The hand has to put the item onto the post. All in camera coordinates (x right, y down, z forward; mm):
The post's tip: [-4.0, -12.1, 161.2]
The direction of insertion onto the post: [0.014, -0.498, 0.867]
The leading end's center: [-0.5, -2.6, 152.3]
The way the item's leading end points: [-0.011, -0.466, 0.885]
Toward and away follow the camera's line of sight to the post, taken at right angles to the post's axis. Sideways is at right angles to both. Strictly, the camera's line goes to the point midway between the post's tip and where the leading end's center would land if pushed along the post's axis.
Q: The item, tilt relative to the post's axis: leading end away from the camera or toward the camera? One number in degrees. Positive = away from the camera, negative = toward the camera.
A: 2
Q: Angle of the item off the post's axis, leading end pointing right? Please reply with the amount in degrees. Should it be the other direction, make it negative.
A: -1
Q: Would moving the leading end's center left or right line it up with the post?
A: Left
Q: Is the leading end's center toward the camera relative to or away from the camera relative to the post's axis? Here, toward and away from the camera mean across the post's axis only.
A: Away
